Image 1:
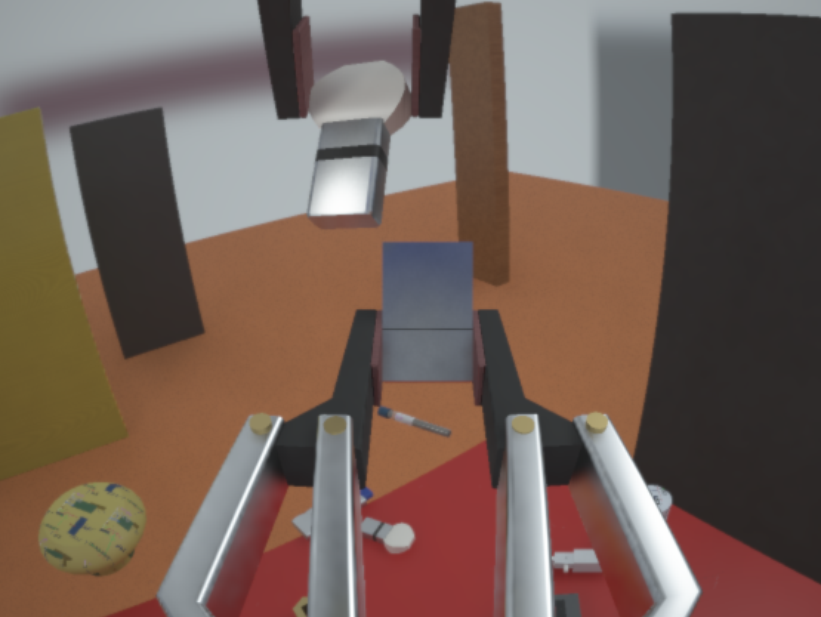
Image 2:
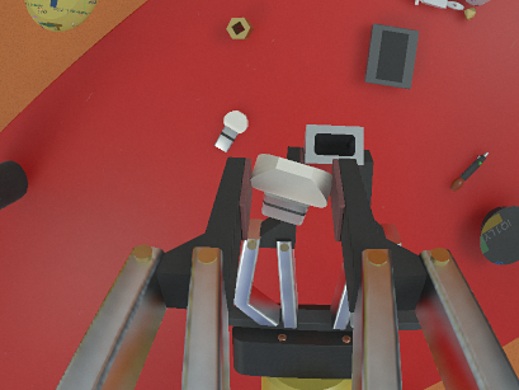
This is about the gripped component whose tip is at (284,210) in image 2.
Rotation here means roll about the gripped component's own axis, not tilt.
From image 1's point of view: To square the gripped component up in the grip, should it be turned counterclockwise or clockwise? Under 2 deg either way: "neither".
Clockwise

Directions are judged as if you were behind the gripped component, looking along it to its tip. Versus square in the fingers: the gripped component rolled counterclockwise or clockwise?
Clockwise

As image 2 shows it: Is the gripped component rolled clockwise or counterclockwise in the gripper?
Clockwise

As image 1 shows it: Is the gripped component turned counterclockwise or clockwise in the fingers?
Counterclockwise
